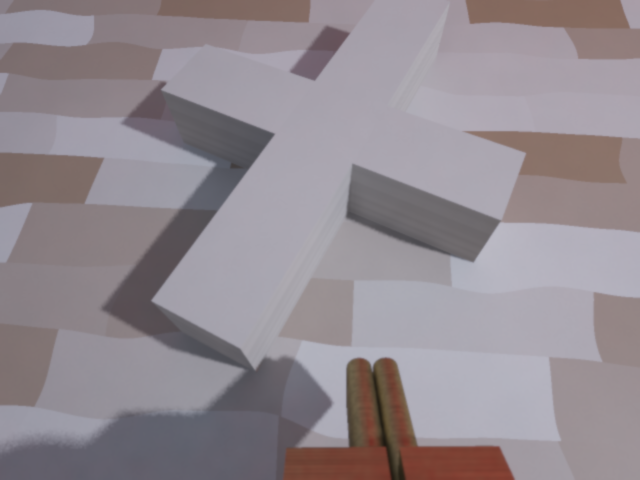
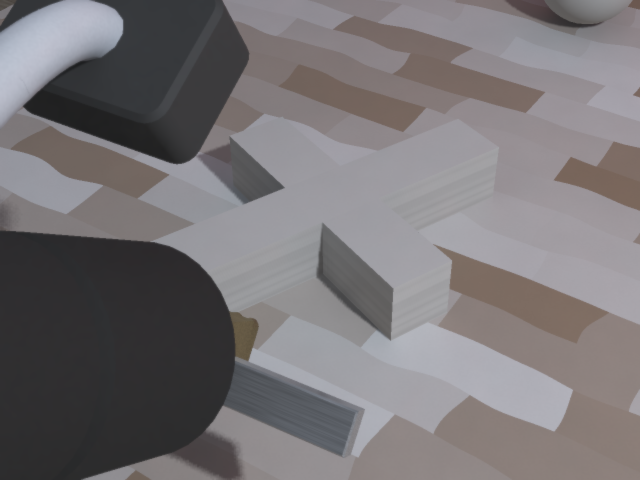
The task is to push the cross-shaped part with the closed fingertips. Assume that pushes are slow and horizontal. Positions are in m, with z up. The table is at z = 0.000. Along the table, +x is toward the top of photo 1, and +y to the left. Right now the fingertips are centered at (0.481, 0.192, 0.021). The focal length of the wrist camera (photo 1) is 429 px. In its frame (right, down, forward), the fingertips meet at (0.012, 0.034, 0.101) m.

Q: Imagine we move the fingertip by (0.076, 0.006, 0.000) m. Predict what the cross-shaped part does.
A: It slides along with almost no turn.

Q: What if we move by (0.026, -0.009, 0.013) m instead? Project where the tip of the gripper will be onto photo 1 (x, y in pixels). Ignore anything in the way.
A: (408, 259)

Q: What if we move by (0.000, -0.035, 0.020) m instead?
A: (563, 365)
